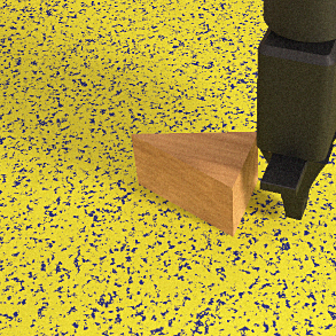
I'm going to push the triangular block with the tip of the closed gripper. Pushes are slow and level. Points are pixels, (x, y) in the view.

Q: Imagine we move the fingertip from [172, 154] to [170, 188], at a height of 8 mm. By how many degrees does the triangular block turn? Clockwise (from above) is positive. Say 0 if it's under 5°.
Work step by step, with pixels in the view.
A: In the view, it goes mostly down.
The center of mass is at [208, 175]. Projected to the push's height, it's at [208, 190].
The push's line passes left of the center of mass.
Pushing down, left of the center of mass, turns it counterclockwise.
Answer: -40
